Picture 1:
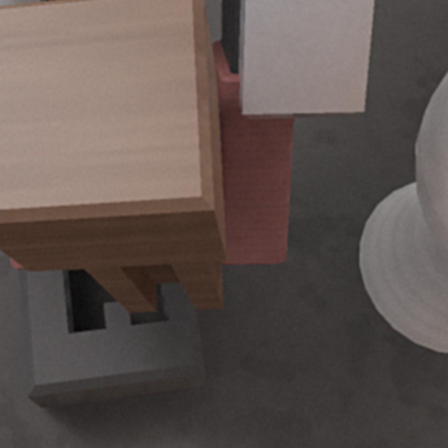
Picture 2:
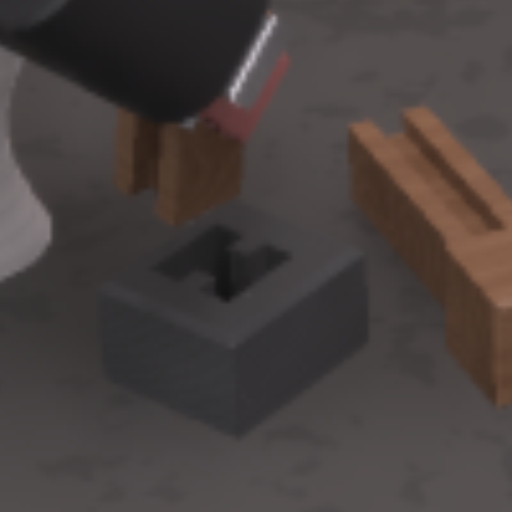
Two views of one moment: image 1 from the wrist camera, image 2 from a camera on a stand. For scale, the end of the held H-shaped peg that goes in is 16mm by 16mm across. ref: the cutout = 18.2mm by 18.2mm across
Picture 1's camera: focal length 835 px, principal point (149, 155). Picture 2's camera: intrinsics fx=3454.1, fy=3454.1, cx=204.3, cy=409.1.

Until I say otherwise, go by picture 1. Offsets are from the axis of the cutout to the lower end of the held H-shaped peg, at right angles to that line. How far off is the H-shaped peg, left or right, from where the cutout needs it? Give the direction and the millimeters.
11.2 mm right

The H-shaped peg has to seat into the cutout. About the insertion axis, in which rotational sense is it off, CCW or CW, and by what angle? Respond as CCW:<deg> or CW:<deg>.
CW:6

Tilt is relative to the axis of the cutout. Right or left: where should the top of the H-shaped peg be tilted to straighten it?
right

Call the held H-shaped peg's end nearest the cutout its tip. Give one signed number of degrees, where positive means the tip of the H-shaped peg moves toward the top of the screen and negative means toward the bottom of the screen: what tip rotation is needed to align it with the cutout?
-2

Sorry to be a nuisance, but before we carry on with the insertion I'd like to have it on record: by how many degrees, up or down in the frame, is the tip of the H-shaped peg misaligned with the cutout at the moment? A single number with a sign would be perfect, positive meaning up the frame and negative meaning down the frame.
+2°

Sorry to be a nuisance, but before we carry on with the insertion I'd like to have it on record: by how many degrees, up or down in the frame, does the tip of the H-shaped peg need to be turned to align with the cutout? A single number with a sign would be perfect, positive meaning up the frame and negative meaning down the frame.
-2°
